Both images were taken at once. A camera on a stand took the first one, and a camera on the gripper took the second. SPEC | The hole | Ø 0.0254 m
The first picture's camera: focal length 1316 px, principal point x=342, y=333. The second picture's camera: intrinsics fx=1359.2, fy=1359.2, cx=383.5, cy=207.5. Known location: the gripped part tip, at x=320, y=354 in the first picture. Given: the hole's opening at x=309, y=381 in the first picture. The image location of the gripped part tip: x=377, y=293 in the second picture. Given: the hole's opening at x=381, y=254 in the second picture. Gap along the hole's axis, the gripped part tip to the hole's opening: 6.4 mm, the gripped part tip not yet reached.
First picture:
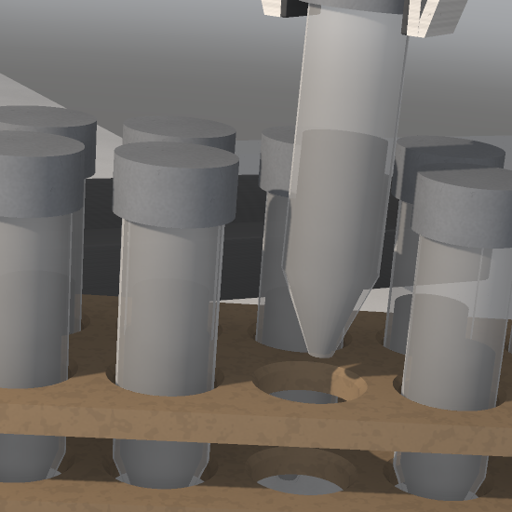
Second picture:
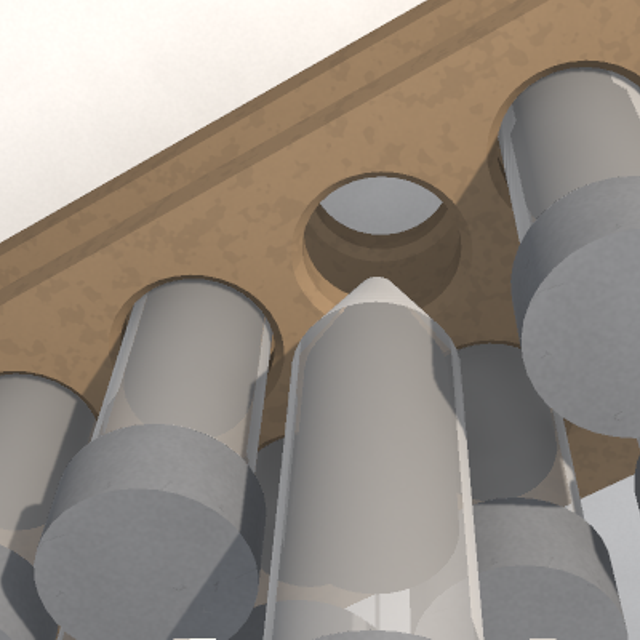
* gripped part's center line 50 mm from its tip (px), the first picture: x=343, y=154
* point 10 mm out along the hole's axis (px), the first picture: x=312, y=343
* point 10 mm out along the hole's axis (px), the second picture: x=382, y=285
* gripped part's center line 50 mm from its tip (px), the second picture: x=375, y=508
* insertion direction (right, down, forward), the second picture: [-0.01, -0.44, 0.90]
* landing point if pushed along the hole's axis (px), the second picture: x=377, y=273
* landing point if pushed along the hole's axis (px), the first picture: x=318, y=378
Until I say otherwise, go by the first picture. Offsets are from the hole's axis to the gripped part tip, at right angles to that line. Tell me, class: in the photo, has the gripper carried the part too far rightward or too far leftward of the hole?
It has carried it too far rightward.
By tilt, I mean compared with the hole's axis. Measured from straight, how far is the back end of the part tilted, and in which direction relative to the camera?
2°, away from the camera
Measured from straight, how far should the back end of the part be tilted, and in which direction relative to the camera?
2°, toward the camera
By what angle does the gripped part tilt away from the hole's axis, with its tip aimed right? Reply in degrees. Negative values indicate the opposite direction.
-1
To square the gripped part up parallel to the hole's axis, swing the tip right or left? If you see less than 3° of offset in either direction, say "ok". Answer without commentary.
ok
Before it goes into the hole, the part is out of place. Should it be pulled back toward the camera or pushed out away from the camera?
Pulled back
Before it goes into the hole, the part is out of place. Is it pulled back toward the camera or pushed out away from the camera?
Pushed out
